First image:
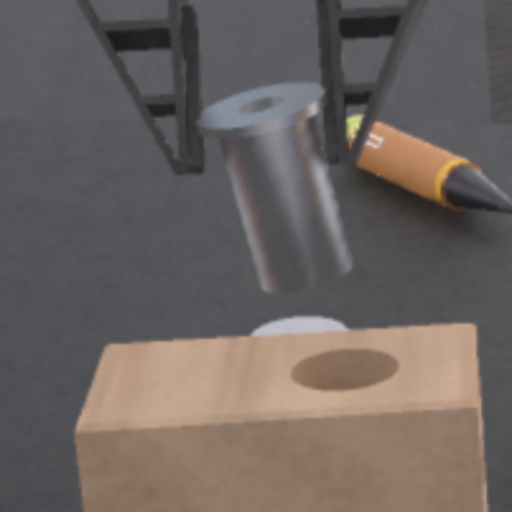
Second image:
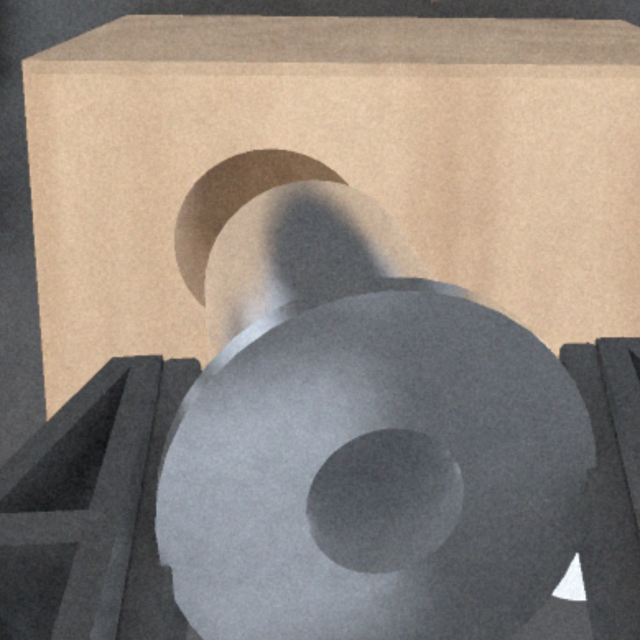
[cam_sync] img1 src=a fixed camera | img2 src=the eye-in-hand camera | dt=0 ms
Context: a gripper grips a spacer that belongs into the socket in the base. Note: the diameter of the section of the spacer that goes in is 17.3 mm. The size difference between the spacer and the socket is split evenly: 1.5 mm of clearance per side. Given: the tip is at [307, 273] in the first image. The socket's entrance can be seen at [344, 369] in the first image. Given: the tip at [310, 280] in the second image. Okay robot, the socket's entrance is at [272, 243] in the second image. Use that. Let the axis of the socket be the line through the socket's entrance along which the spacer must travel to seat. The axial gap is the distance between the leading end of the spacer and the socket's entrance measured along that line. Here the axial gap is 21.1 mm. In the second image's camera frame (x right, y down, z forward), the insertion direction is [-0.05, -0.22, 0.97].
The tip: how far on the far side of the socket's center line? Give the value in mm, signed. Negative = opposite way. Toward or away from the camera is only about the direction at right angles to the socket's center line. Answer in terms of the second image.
-4.9
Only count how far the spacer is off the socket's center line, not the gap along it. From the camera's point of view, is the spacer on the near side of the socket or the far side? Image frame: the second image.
The near side.
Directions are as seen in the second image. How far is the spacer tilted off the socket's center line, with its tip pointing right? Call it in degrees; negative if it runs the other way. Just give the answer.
-10
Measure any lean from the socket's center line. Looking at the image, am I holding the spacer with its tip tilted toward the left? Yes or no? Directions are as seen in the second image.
Yes
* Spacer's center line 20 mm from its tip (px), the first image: [279, 173]
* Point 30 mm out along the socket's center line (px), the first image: [332, 219]
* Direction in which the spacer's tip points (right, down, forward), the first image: [0.18, 0.92, 0.34]
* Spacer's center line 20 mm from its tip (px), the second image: [347, 388]
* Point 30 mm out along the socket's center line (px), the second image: [236, 370]
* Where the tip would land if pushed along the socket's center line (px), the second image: [321, 208]
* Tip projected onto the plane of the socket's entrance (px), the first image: [316, 379]
